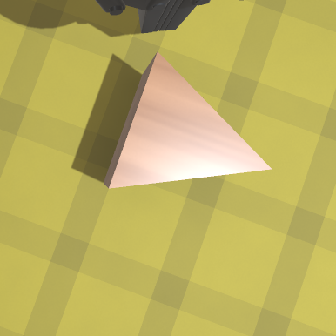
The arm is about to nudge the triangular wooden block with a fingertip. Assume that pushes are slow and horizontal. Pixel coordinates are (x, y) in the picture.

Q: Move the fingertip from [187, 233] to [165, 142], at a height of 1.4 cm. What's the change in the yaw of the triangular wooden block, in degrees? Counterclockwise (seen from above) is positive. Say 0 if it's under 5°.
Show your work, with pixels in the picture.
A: In the picture, it goes mostly up.
The center of mass is at [168, 138]. Projected to the push's height, it's at [164, 139].
The push's line passes through the center of mass.
Pushing up, through the center of mass, slides it with almost no turn.
Answer: 0
